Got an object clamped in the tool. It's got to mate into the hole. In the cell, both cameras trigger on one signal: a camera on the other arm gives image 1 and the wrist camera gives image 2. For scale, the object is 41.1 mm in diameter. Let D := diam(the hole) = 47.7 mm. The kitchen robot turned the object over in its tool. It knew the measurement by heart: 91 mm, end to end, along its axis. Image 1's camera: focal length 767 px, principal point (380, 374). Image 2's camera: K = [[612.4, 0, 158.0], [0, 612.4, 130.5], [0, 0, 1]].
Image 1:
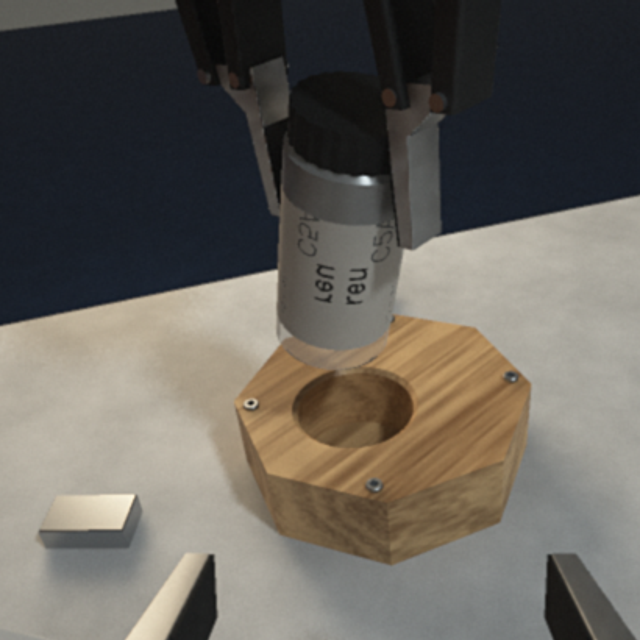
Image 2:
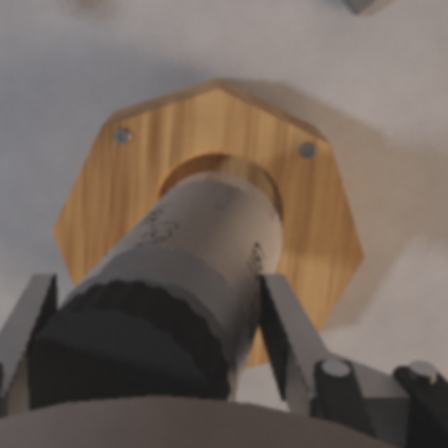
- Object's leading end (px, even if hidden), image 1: (331, 333)
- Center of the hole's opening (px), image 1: (355, 404)
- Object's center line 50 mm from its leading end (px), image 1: (344, 221)
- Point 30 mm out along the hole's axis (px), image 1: (349, 344)
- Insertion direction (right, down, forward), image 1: [0.05, 0.79, 0.61]
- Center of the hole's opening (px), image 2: (216, 213)
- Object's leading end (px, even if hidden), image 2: (218, 231)
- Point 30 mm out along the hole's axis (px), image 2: (217, 243)
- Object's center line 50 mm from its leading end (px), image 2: (175, 303)
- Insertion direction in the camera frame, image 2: [0.08, -0.21, 0.97]
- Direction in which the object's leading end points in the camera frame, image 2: [0.31, -0.21, 0.93]
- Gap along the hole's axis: 39.6 mm
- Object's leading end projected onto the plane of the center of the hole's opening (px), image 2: (216, 193)
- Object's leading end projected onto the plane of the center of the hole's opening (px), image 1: (341, 415)

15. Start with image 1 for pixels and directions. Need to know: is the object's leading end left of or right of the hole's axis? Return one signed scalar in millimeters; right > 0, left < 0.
-6.1

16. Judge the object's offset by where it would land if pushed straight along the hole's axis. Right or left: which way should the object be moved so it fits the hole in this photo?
right

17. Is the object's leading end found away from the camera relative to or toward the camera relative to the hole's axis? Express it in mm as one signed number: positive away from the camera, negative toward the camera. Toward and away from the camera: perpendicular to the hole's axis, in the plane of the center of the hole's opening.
-5.7

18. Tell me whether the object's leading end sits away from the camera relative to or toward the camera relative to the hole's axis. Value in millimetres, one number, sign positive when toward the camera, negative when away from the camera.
5.7

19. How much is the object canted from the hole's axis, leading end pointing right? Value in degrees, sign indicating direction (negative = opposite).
-9

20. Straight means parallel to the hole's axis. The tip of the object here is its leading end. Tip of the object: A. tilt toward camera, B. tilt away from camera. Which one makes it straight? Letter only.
A

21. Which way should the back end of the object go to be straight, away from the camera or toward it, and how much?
Away from the camera, 10 degrees.

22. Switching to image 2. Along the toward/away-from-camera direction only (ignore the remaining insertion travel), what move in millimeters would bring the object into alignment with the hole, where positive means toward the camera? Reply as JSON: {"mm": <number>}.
{"mm": -8.3}

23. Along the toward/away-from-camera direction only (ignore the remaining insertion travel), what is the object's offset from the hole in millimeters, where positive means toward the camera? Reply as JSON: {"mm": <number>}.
{"mm": 8.3}
